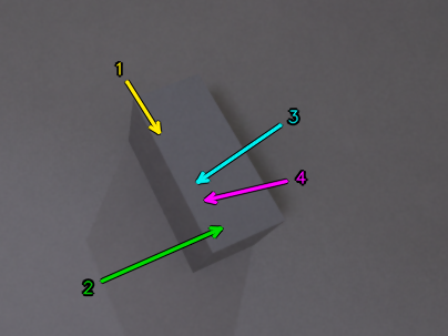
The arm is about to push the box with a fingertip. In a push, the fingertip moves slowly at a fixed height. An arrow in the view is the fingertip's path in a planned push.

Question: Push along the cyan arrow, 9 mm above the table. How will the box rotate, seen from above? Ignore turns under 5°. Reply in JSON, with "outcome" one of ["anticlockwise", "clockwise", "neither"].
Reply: {"outcome": "neither"}
